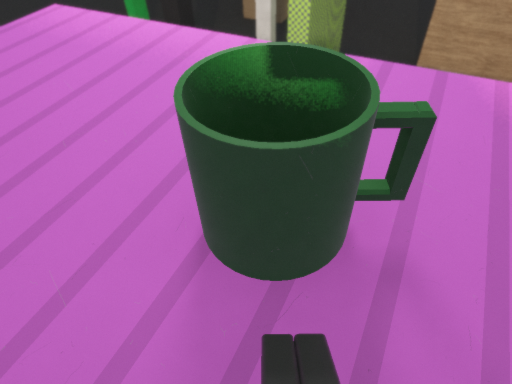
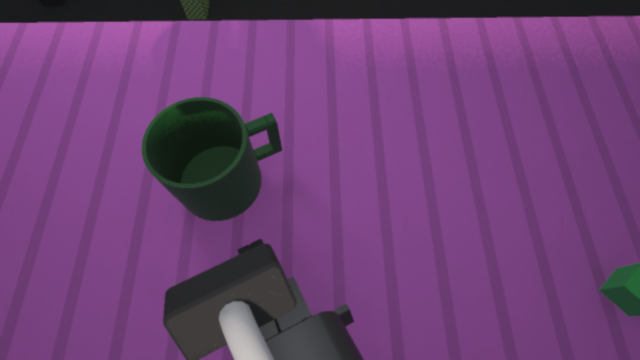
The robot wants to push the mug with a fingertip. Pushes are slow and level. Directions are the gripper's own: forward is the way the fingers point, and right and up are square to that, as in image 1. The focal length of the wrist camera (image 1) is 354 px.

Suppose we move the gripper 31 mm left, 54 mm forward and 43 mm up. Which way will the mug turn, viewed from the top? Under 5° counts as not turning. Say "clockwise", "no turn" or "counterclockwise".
clockwise

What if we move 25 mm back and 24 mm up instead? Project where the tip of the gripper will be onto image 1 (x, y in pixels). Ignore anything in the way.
[300, 328]

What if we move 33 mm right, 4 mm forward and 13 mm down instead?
[379, 382]

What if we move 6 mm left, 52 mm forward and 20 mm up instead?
[272, 256]

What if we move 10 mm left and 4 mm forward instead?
[265, 351]

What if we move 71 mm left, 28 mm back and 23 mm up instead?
[45, 339]

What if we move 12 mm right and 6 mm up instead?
[325, 339]

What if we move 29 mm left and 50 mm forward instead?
[227, 298]
